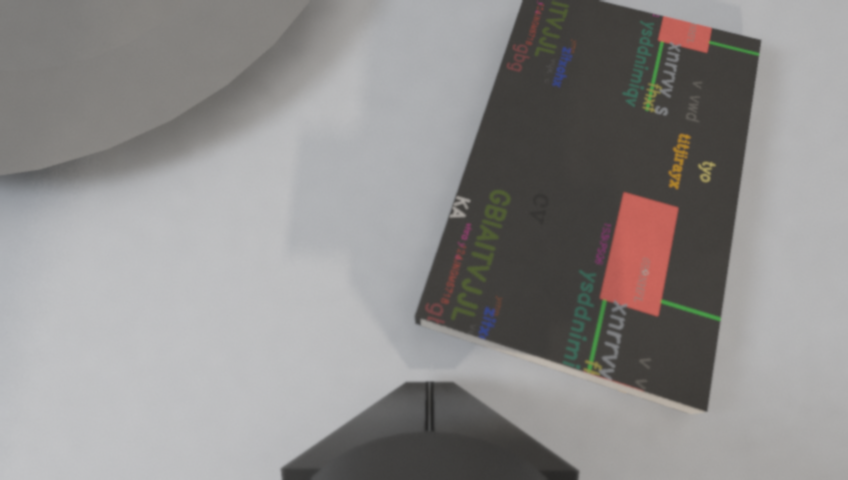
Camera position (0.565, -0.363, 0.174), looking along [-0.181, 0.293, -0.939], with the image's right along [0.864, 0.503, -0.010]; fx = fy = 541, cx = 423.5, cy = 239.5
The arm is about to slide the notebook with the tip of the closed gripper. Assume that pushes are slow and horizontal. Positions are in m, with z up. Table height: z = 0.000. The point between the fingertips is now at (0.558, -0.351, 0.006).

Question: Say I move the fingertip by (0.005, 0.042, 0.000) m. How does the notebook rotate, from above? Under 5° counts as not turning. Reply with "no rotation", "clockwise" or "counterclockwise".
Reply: no rotation

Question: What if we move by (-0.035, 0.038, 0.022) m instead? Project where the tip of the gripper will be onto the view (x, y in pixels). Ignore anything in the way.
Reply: (391, 203)
